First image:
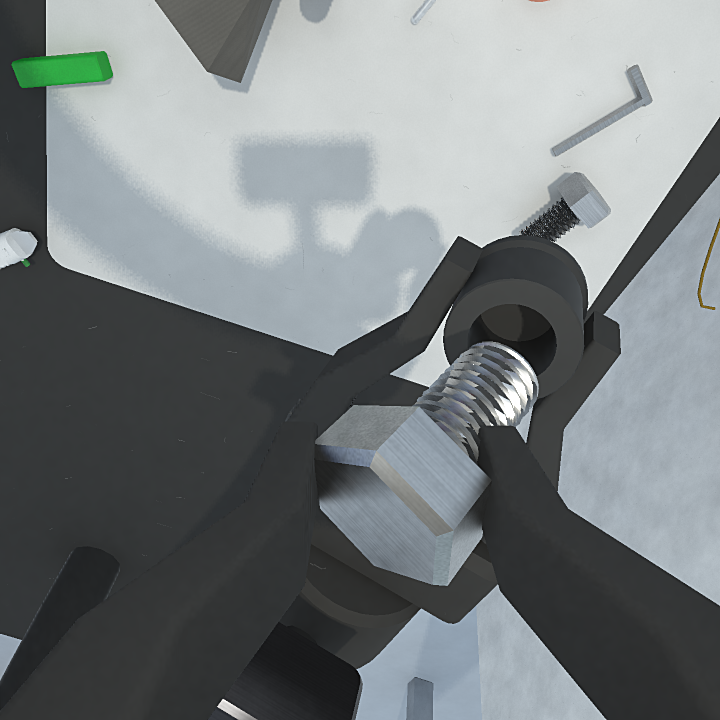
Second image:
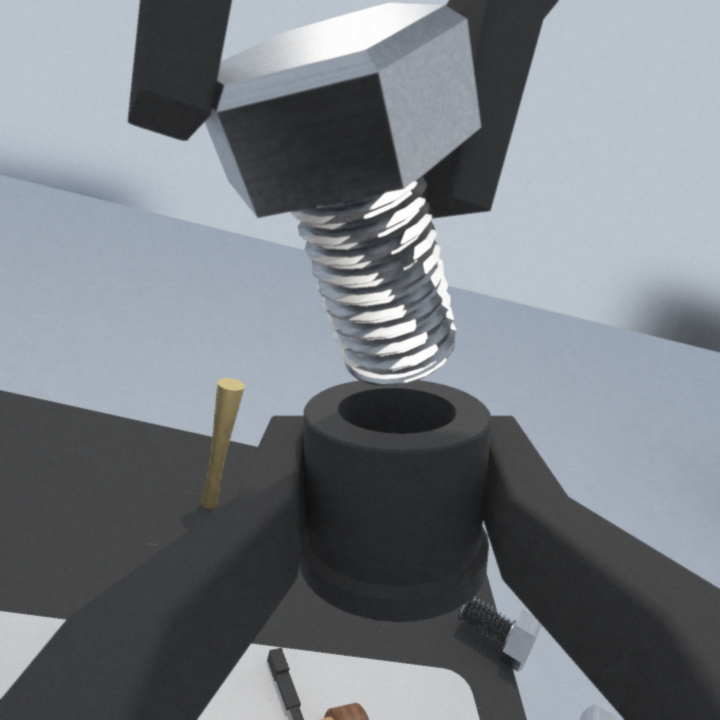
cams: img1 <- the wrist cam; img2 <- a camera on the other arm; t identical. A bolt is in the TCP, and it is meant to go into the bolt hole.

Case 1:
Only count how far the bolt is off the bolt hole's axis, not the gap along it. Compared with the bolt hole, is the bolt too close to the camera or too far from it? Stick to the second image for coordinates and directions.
Too close

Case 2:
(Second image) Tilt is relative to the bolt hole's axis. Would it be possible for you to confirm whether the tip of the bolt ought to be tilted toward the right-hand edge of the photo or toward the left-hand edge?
It ought to be tilted toward the left-hand edge.
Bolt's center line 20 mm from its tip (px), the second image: (372, 246)
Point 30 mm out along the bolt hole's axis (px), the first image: (498, 409)
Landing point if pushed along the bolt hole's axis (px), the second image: (397, 414)

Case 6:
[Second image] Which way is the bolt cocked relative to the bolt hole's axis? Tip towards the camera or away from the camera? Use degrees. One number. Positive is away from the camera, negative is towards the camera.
20.7

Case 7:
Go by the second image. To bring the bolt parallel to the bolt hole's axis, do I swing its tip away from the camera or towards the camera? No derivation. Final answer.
Towards
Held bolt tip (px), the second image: (399, 350)
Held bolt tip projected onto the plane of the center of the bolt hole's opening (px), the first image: (505, 352)
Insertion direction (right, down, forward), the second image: [-0.01, 0.95, 0.31]
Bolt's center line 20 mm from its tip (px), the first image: (454, 427)
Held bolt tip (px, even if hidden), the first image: (500, 375)
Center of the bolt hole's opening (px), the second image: (396, 408)
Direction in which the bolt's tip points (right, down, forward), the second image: [0.25, 0.77, 0.59]
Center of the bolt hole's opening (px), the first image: (510, 344)
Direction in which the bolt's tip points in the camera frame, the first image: [0.62, -0.53, 0.57]
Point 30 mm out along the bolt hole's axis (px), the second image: (402, 240)
